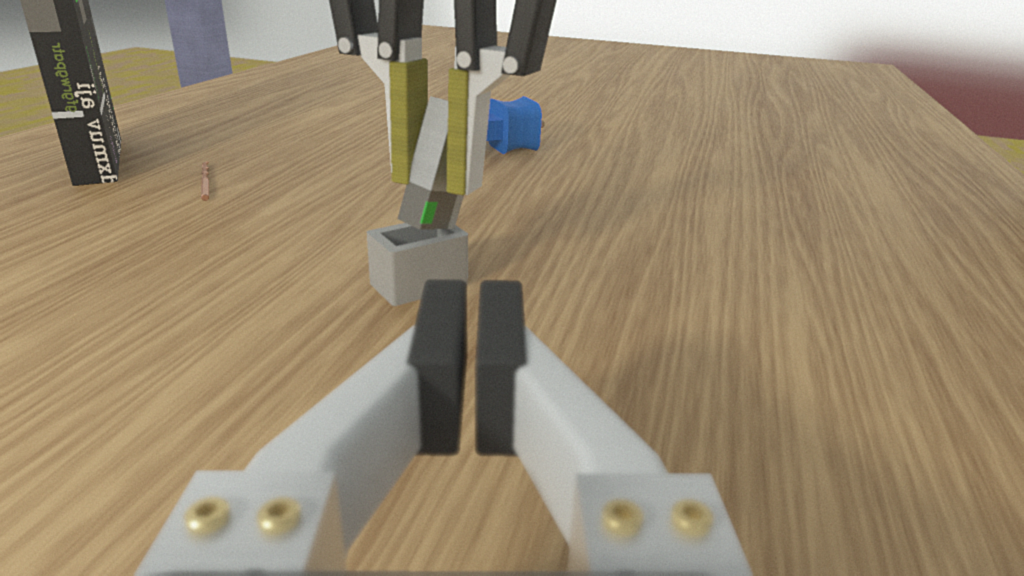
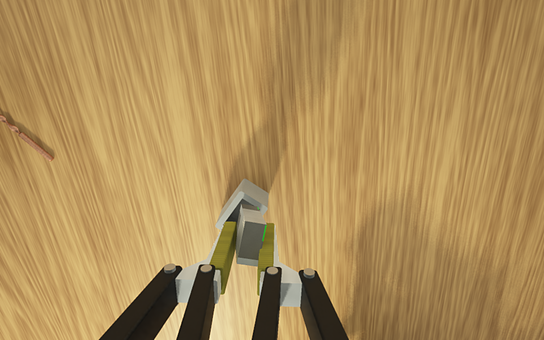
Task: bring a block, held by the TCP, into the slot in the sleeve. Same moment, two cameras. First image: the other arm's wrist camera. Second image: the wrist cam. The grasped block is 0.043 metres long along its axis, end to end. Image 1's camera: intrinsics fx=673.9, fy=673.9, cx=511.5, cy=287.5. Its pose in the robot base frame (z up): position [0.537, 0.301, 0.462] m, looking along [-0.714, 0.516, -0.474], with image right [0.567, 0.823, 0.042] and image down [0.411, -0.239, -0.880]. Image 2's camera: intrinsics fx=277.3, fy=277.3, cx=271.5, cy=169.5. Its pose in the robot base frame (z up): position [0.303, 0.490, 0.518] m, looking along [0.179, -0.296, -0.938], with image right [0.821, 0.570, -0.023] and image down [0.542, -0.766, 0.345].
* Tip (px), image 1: [426, 224]
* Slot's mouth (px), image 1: [417, 232]
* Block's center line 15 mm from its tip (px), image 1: [437, 183]
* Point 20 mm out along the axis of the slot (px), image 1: [416, 180]
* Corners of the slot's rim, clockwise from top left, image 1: [379, 232], [437, 220], [455, 233], [396, 246]
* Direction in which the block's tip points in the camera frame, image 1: [-0.30, 0.92, 0.27]
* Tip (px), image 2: [246, 221]
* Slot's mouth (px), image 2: [241, 217]
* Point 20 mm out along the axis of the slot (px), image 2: [236, 235]
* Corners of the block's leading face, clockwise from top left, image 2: [241, 203], [257, 206], [251, 238], [234, 236]
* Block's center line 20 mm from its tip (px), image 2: [248, 230]
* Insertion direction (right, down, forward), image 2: [0.02, -0.35, 0.94]
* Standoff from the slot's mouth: 4.2 mm
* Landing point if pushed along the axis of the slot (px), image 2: [247, 217]
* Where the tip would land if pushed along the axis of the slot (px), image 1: [426, 234]

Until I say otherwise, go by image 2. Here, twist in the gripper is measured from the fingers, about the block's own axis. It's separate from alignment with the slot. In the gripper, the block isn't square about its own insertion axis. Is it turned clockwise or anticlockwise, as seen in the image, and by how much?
clockwise, 10.0°

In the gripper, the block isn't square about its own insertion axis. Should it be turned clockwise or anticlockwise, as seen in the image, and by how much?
anticlockwise, 10.0°

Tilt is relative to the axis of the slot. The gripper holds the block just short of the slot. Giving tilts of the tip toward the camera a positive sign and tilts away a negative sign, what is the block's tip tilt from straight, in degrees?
-18.1°

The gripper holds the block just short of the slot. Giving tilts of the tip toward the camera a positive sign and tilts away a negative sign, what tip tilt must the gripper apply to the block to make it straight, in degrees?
+18.1°

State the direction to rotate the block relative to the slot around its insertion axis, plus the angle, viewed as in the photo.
clockwise, 22.0°

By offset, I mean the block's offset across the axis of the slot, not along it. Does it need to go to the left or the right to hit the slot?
left

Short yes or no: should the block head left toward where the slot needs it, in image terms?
Yes

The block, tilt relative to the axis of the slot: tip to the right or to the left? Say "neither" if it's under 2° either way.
Left

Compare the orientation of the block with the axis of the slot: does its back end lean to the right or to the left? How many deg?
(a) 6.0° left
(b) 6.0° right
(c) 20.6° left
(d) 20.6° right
b
